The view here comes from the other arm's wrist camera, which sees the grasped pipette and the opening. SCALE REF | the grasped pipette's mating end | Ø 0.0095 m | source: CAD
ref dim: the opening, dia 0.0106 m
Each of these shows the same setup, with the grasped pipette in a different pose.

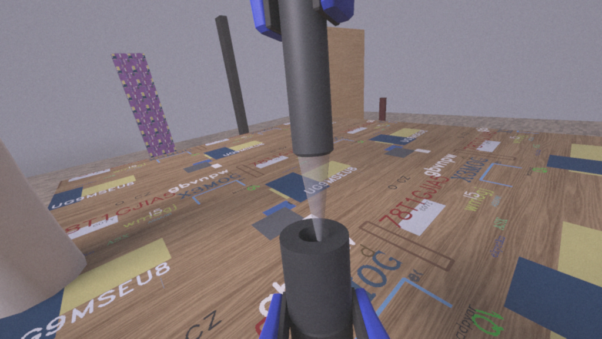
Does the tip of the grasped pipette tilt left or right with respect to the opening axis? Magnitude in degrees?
0 degrees

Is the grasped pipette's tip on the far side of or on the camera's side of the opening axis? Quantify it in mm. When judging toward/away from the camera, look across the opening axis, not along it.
4.4 mm to the camera's side

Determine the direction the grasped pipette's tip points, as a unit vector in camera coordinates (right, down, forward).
[0.09, 0.97, 0.22]

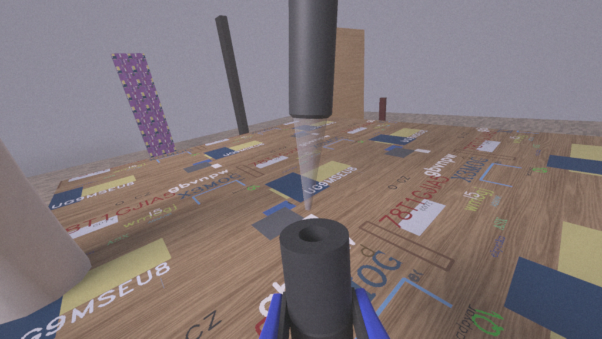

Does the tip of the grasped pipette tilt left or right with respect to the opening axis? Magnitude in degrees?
6 degrees left

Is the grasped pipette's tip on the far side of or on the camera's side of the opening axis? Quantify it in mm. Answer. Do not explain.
3.8 mm to the camera's side

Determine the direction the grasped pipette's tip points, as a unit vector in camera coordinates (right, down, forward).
[-0.01, 0.96, 0.29]

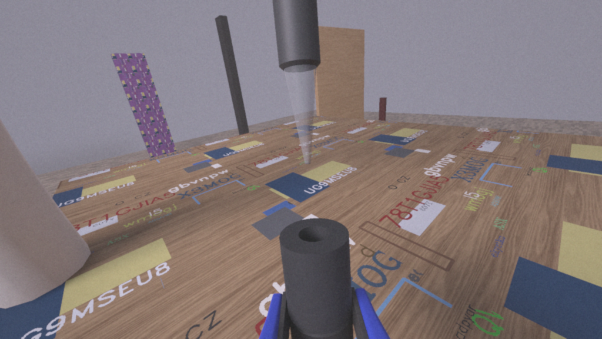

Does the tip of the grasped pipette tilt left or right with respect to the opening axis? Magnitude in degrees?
0 degrees

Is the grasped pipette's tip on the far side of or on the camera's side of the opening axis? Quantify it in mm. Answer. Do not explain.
0.0 mm

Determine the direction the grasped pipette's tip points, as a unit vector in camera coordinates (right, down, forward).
[0.09, 0.97, 0.22]

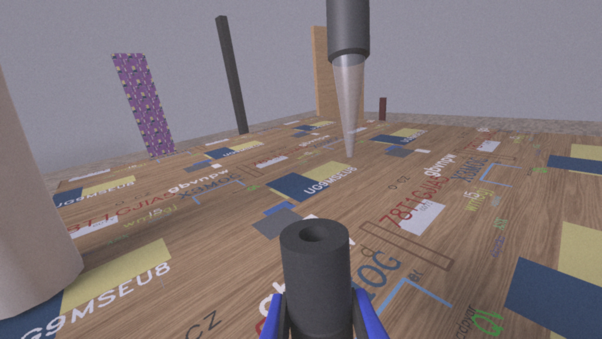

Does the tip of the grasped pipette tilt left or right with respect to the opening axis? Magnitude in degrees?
2 degrees left

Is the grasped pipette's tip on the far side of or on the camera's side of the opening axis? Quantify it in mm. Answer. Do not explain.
1.3 mm to the camera's side

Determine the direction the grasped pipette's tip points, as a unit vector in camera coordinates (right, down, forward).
[0.04, 0.99, 0.10]

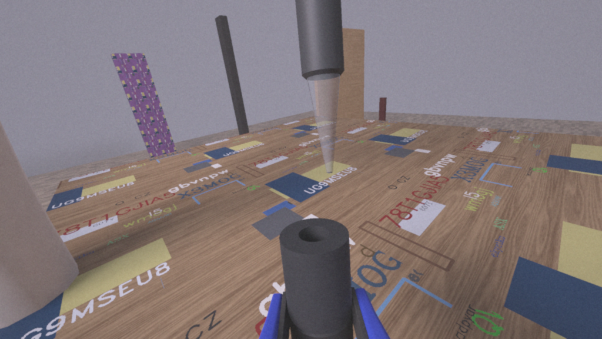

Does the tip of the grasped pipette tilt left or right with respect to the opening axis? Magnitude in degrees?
0 degrees

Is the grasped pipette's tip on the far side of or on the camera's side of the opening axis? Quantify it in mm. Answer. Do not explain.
1.3 mm to the camera's side

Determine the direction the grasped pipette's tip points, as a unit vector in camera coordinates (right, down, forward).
[0.10, 0.97, 0.22]

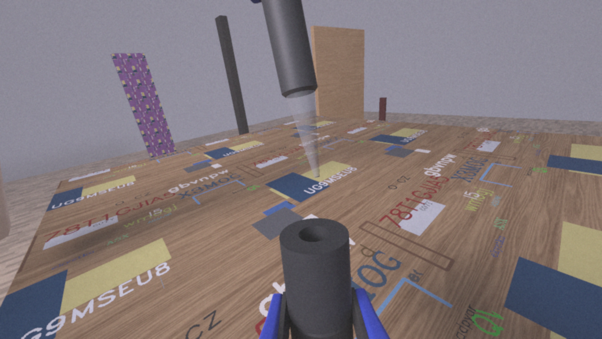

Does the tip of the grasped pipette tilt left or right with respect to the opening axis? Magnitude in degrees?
7 degrees right

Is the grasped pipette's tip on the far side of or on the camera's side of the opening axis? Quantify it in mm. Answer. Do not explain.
5.1 mm to the far side

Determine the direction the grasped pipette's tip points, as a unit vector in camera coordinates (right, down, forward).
[0.21, 0.97, 0.15]

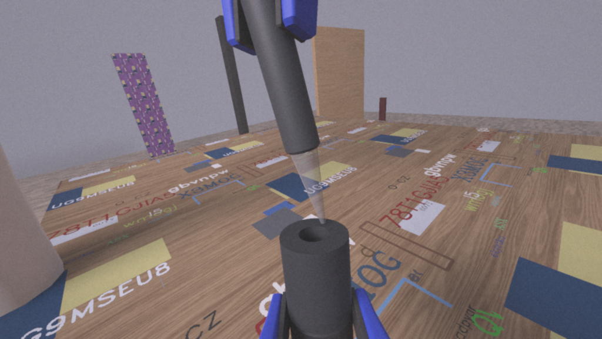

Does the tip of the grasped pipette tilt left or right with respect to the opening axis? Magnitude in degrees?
10 degrees right

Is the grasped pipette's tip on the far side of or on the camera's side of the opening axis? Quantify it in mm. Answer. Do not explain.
6.3 mm to the far side

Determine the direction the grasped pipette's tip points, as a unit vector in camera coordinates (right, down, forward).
[0.26, 0.93, 0.27]

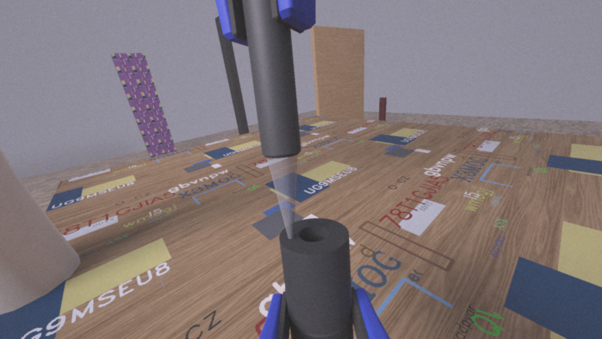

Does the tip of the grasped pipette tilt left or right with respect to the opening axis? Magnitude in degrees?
0 degrees

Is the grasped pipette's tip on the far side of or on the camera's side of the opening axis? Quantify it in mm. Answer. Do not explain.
1.4 mm to the camera's side

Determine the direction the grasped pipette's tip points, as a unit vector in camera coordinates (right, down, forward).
[0.09, 0.97, 0.22]
